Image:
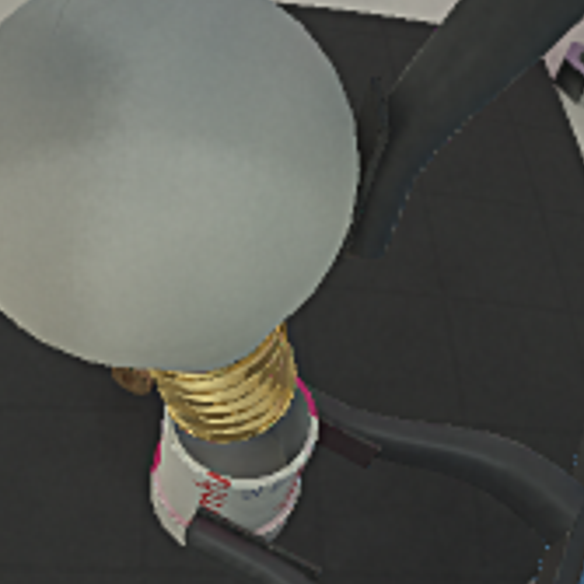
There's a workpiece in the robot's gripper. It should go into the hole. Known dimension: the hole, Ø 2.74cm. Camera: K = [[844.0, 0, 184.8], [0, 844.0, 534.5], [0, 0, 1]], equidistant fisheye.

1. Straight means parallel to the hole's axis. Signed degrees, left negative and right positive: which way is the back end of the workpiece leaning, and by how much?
-17°
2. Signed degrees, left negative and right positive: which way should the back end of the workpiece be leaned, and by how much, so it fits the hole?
+17°
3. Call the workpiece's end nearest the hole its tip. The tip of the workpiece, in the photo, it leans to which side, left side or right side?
right
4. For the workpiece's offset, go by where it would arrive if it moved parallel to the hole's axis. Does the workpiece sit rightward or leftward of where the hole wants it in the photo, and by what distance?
Leftward, 3.3 mm
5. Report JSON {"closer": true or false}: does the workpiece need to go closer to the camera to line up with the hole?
{"closer": true}
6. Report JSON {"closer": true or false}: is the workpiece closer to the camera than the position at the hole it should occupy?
{"closer": false}
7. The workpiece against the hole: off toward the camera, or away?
away
